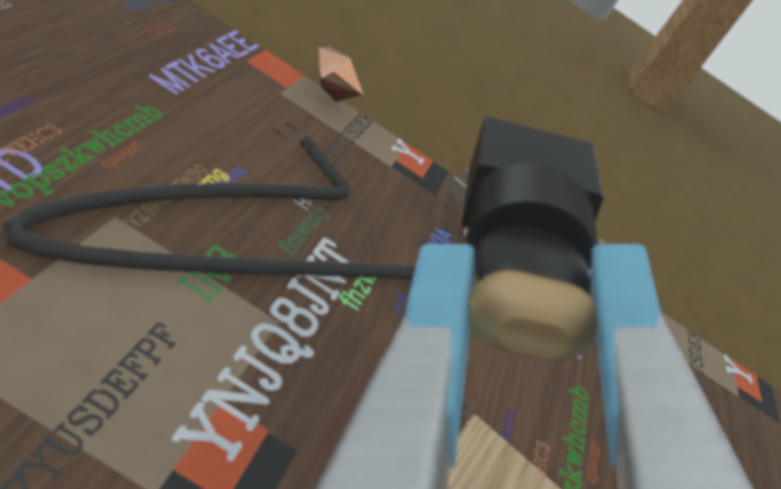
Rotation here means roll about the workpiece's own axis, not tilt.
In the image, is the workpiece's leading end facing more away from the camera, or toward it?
Away
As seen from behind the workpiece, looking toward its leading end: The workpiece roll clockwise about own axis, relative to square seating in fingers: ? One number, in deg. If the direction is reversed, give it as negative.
16.0
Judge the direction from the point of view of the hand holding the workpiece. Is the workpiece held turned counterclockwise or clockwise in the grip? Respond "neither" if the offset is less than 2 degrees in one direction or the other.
Clockwise
